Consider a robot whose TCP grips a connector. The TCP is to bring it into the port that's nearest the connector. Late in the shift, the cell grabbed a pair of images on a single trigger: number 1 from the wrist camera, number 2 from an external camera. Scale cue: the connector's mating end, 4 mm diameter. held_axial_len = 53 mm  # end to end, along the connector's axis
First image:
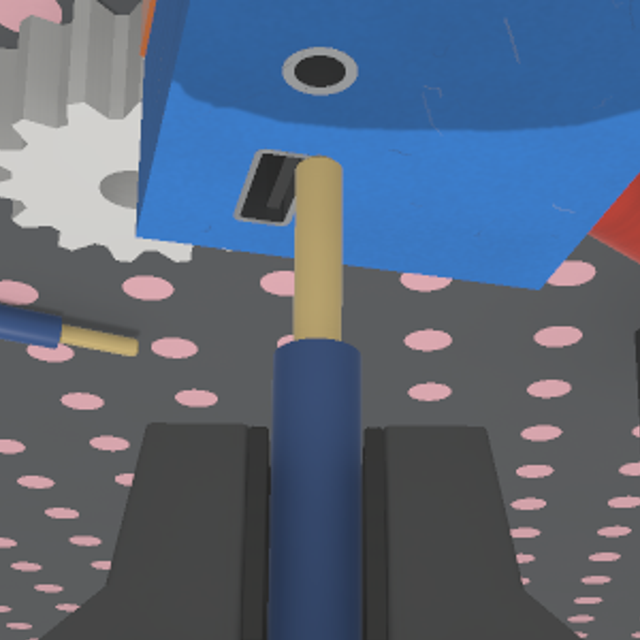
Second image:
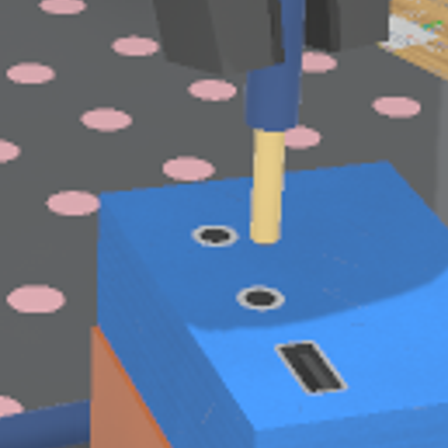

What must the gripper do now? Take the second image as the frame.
It's lined up and straight, so guide it straight in.
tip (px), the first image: (319, 164)
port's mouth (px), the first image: (320, 71)
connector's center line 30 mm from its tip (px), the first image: (315, 496)
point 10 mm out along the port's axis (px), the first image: (319, 172)
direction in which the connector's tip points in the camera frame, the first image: [0.01, -0.96, 0.27]
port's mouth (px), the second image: (260, 298)
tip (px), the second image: (264, 240)
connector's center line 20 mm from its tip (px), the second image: (272, 106)
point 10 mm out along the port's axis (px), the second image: (264, 234)
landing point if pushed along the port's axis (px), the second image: (261, 299)
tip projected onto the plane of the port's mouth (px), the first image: (320, 72)
